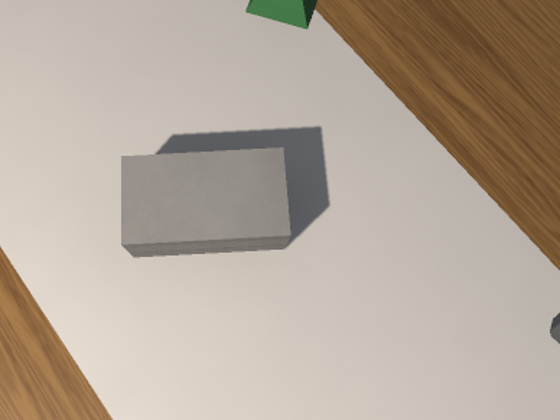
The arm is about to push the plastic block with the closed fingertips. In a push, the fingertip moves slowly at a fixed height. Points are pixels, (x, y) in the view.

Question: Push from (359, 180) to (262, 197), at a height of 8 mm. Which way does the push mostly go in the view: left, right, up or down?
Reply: left

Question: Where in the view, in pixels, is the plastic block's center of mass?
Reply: (205, 204)

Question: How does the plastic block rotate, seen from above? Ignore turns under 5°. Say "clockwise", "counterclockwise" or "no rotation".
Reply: no rotation
